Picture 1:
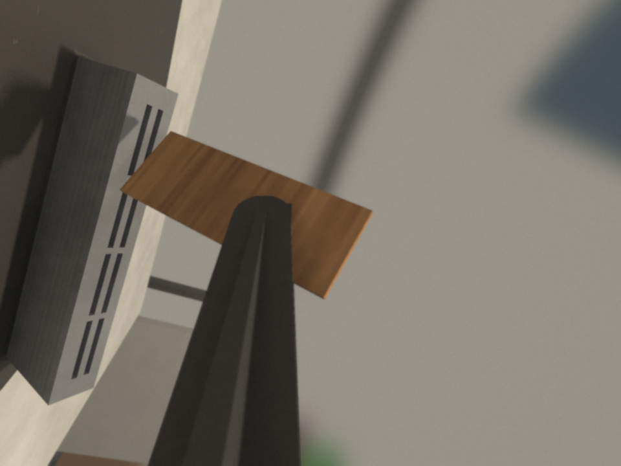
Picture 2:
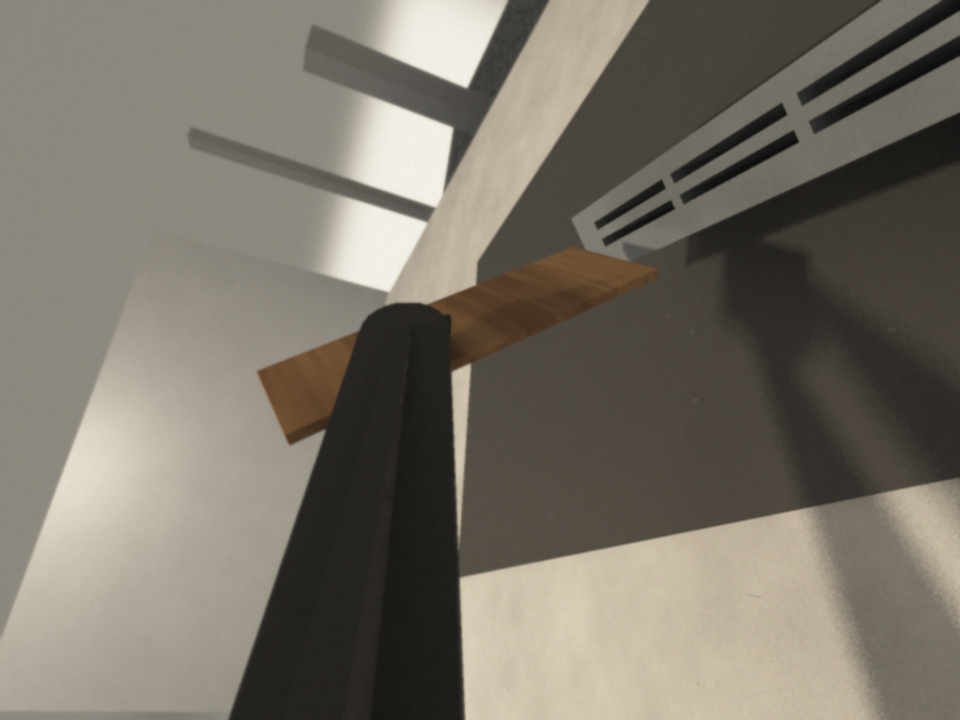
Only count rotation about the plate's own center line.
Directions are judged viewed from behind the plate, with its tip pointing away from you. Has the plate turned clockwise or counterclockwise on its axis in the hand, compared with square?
Counterclockwise

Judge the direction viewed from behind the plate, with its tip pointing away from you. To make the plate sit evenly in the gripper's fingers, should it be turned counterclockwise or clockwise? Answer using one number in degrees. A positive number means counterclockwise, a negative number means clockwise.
-20
